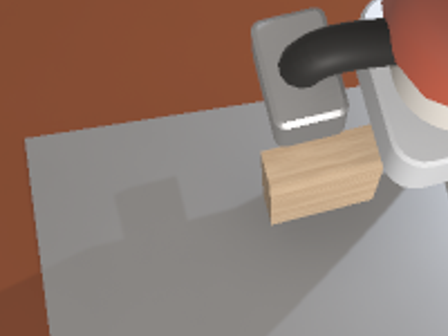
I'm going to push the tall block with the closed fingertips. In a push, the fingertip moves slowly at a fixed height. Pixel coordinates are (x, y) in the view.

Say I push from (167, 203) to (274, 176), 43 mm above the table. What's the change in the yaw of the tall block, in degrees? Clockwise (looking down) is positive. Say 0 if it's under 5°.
0
